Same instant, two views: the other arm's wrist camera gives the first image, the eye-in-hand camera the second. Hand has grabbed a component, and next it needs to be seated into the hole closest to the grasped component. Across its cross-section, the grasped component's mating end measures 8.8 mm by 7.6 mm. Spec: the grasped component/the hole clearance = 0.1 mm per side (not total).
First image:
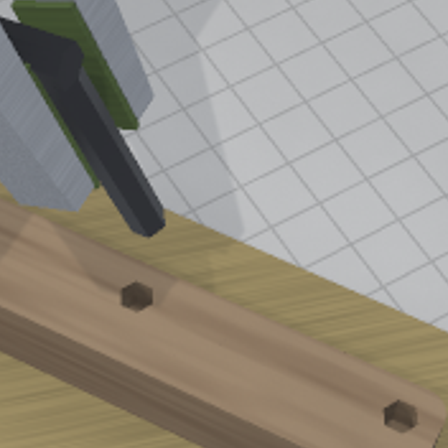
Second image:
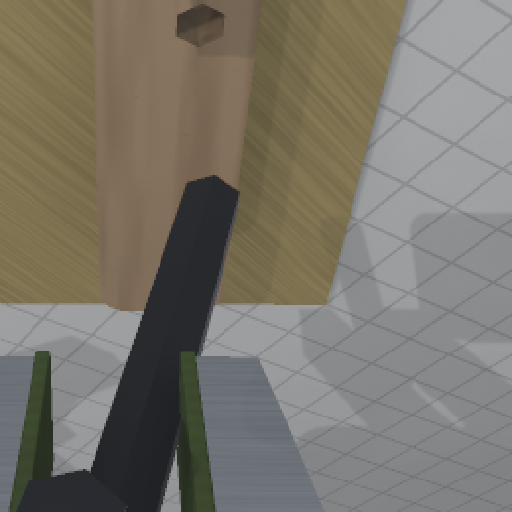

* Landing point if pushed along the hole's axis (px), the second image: (199, 45)
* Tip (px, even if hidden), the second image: (212, 196)
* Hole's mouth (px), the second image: (200, 25)

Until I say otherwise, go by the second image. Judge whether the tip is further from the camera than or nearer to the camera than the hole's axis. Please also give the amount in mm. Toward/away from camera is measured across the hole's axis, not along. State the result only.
Further, 4.0 mm

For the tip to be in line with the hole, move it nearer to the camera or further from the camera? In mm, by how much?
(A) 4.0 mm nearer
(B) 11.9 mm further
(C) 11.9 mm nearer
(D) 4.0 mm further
A

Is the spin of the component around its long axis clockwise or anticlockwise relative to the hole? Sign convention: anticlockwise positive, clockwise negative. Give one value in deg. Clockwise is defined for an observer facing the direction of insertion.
0

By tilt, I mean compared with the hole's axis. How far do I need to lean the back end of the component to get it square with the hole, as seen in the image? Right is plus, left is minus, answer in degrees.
13°

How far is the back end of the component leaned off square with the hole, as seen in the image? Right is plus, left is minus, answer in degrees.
-13°
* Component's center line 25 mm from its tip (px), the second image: (176, 321)
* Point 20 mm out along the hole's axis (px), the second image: (207, 106)
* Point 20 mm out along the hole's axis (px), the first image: (134, 251)
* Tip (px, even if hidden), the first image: (148, 221)
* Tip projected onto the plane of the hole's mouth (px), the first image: (151, 302)
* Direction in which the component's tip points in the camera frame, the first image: [0.25, 0.25, 0.94]
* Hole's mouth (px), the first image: (136, 296)

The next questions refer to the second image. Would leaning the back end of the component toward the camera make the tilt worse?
Yes

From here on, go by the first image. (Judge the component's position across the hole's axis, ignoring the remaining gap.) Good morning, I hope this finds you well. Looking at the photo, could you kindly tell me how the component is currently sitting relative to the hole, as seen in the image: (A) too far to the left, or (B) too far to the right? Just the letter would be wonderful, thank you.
B

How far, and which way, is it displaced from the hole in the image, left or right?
3.6 mm right
